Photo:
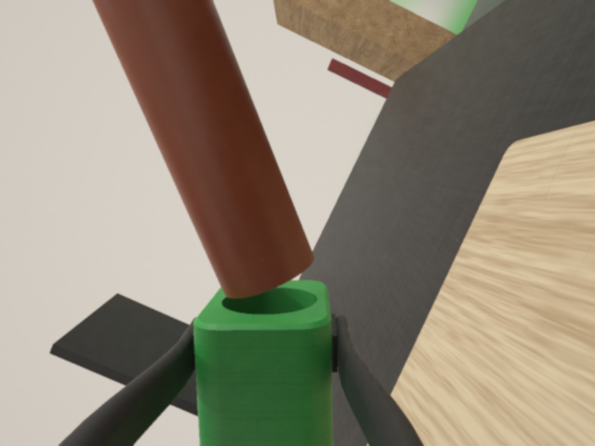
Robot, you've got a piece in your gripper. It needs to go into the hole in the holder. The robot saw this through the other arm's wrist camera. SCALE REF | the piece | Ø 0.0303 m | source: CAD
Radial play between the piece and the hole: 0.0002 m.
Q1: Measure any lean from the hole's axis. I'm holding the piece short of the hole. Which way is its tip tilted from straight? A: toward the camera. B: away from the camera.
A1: B
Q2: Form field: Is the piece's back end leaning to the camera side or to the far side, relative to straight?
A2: The back end leans 5° to the camera side.
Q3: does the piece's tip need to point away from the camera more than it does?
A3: no
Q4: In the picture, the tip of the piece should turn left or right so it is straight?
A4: left
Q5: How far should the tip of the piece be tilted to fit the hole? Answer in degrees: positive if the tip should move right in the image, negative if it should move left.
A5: -20°
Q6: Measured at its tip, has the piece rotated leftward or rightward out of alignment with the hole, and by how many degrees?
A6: Rightward, 20°
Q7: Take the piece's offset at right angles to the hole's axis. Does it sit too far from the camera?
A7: No.
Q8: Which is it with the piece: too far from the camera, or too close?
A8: Too close to the camera, 3 mm.
